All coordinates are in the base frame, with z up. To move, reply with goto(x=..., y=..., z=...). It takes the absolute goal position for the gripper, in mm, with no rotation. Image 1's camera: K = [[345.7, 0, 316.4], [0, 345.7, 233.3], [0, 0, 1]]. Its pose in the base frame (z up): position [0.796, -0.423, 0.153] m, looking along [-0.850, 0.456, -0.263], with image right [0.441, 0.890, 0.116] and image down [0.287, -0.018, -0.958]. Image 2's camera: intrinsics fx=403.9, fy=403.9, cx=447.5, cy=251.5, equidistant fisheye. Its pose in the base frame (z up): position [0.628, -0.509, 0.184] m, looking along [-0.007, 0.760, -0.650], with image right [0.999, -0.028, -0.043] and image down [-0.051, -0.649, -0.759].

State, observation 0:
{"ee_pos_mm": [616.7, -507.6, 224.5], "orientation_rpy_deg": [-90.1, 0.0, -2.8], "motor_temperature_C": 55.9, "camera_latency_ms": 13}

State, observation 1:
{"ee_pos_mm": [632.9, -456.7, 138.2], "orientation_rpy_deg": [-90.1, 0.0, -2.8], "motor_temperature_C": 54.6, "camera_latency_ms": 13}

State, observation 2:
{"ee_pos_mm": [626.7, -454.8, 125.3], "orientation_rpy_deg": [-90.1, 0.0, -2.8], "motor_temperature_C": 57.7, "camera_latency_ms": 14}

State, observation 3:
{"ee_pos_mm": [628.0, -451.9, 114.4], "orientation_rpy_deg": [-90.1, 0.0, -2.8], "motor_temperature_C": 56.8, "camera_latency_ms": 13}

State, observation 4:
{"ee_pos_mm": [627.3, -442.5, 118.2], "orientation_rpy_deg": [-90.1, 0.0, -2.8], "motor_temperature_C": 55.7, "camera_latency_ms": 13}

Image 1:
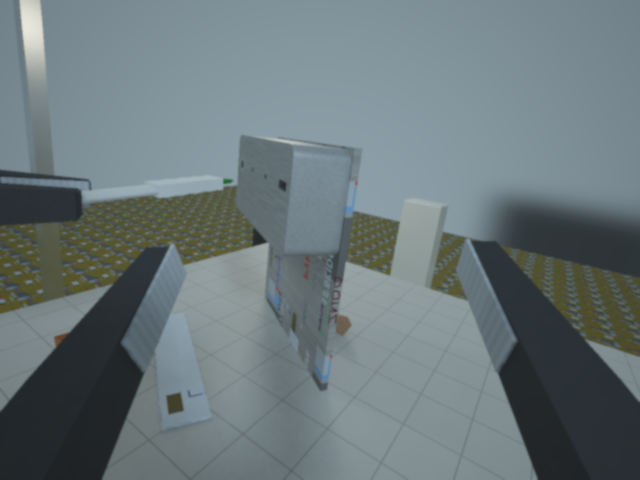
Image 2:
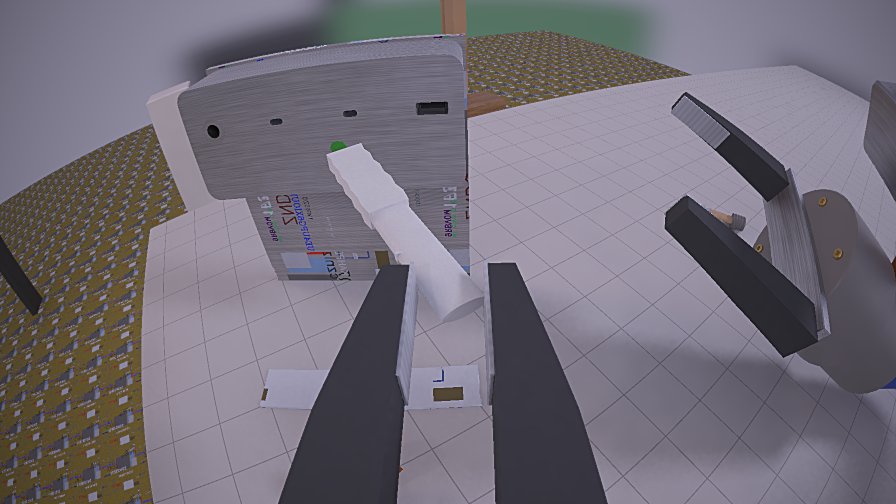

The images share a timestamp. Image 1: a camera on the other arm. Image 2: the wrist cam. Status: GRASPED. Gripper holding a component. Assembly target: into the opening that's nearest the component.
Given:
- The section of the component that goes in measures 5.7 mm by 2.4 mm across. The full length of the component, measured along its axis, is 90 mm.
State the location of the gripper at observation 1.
[632.9, -456.7, 138.2]
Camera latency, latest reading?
13 ms
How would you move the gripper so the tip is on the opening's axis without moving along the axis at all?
goto(x=629.0, y=-442.6, z=122.1)
